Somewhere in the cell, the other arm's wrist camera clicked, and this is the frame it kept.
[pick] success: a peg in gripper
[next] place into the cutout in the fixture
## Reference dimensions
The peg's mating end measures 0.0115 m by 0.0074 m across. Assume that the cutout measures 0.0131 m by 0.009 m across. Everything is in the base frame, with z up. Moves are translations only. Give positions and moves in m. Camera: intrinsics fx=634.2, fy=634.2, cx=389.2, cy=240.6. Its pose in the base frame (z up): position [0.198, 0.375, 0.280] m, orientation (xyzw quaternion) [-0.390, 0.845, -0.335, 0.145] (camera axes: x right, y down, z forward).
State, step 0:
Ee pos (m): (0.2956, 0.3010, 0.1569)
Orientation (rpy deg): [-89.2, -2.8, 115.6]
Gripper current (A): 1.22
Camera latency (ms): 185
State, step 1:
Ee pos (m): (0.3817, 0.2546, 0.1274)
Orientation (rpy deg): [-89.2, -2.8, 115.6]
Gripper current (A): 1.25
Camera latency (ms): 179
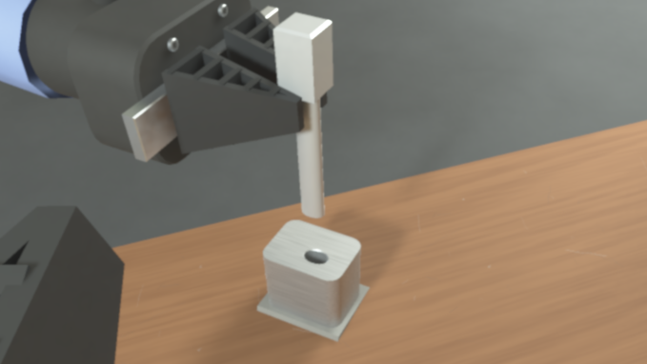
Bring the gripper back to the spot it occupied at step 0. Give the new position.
(0.2956, 0.3010, 0.1569)
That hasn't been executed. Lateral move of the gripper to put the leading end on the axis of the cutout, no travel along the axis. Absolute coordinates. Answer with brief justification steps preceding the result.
Now at (0.3817, 0.2546, 0.1274)
Move by (-0.0003, -0.0002, 0.0000)
x: 0.3817 - 0.0003 = 0.3814
y: 0.2546 - 0.0002 = 0.2544
z: 0.1274 + 0.0000 = 0.1274
Answer: (0.3814, 0.2544, 0.1274)
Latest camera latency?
179 ms
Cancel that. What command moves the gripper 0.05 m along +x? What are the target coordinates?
(0.4317, 0.2546, 0.1274)
